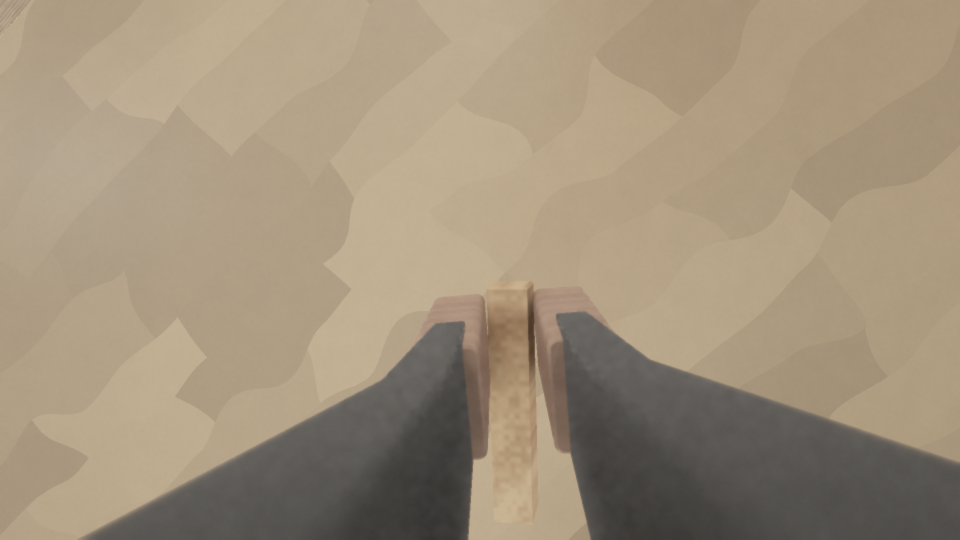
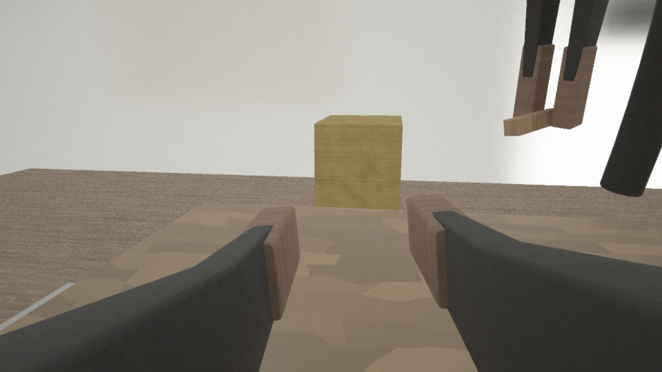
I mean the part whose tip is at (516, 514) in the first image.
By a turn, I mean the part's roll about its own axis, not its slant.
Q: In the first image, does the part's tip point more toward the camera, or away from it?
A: Away
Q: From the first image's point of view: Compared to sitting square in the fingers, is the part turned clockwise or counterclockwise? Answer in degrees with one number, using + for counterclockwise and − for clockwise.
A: -12
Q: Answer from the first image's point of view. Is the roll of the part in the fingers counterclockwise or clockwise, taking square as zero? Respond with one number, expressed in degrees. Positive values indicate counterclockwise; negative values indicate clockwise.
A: -12
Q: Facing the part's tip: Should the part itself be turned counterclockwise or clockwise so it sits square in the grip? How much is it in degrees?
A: Clockwise, 12 degrees
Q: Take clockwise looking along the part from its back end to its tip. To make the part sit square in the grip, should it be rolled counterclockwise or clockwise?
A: Counterclockwise
